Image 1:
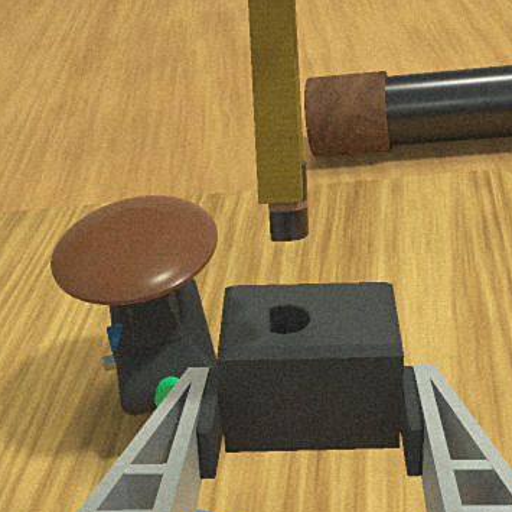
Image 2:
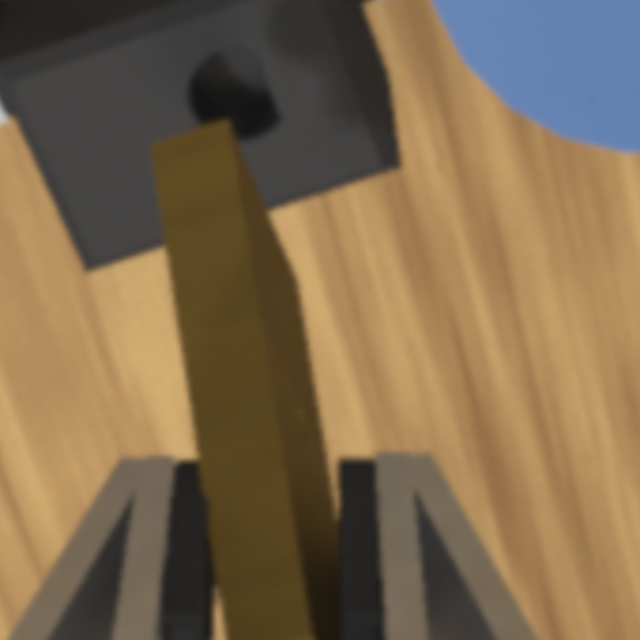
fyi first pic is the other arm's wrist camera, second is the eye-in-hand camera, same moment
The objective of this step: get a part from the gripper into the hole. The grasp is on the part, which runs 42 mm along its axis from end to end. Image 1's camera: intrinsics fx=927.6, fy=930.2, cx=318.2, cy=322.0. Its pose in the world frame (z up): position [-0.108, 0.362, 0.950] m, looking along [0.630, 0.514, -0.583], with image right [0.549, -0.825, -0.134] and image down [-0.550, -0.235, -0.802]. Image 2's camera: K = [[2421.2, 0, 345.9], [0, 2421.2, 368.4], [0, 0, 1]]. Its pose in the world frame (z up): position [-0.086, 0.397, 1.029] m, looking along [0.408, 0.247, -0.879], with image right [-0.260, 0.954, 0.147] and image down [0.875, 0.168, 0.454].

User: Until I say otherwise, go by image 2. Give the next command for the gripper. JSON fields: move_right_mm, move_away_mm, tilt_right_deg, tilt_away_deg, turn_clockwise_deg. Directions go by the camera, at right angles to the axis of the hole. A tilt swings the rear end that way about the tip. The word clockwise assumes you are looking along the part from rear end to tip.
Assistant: {"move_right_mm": 1.4, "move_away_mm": 1.9, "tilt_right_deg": -6, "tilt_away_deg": -13, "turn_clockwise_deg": -1}
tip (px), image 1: (285, 235)
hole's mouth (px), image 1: (284, 318)
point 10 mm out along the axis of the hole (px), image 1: (281, 249)
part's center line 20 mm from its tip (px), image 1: (276, 56)
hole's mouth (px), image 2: (238, 95)
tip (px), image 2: (216, 157)
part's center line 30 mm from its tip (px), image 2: (276, 525)
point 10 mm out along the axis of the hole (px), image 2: (239, 163)
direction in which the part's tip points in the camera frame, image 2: [-0.14, -0.68, 0.72]
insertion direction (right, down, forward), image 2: [-0.04, -0.51, 0.86]
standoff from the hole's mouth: 13.2 mm
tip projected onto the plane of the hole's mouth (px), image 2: (217, 68)
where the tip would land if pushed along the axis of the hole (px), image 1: (289, 328)
